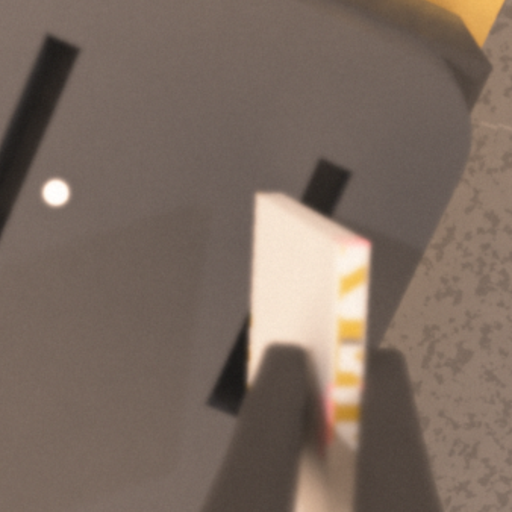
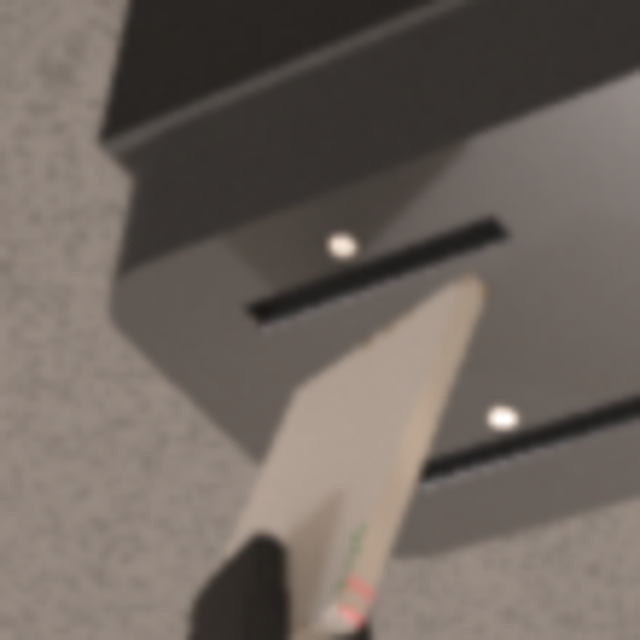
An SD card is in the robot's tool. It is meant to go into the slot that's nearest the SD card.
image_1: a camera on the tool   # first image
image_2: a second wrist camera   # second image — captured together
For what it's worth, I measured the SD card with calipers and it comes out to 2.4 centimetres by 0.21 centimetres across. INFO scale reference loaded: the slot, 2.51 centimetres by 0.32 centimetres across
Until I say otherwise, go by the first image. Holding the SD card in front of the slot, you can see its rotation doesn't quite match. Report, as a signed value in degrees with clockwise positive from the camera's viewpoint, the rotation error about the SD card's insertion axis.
-21 degrees

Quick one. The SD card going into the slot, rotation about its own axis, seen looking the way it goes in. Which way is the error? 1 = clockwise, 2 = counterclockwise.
2

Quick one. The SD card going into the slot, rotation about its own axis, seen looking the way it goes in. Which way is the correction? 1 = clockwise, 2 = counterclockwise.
1

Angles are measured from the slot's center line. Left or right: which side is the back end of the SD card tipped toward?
Right

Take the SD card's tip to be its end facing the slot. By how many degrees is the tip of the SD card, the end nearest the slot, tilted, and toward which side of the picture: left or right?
12° to the left

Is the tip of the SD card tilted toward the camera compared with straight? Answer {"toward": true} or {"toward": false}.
{"toward": false}

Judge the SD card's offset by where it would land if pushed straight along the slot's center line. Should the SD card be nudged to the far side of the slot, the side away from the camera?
No

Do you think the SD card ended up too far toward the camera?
No

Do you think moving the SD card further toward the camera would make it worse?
No
